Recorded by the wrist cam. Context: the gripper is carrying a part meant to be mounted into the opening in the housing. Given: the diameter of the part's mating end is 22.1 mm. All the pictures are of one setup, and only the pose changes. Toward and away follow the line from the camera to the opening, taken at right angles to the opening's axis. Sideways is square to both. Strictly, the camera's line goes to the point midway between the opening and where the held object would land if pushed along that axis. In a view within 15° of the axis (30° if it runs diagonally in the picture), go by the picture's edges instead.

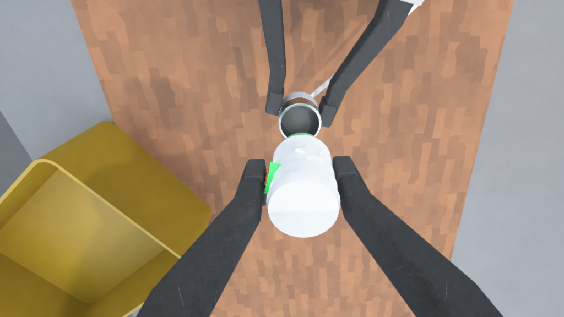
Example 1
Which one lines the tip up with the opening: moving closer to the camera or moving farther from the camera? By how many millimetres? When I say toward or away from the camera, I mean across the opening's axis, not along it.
5.4 mm closer
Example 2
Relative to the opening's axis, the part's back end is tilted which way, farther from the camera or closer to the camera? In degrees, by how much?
1° closer
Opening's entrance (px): [299, 124]

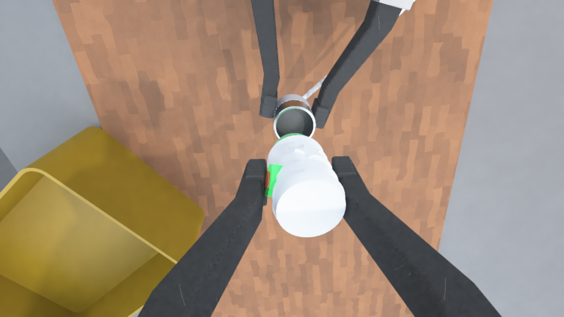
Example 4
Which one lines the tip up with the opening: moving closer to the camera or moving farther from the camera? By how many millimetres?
2.5 mm closer
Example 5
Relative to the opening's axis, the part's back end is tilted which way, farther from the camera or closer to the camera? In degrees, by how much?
1° closer
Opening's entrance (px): [294, 126]

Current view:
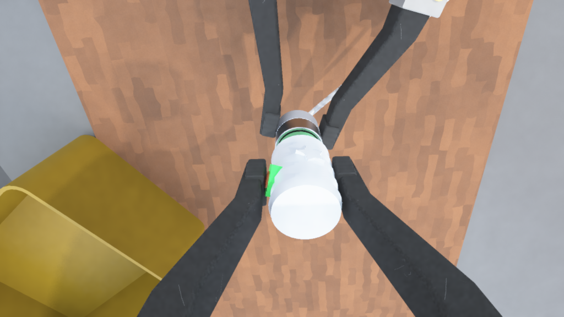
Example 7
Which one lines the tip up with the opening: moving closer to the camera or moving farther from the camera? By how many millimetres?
0.0 mm
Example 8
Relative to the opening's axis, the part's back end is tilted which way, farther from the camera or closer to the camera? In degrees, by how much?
0°
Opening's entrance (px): [299, 149]

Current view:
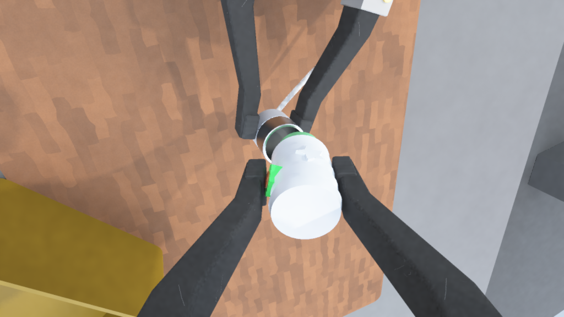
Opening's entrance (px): [285, 145]
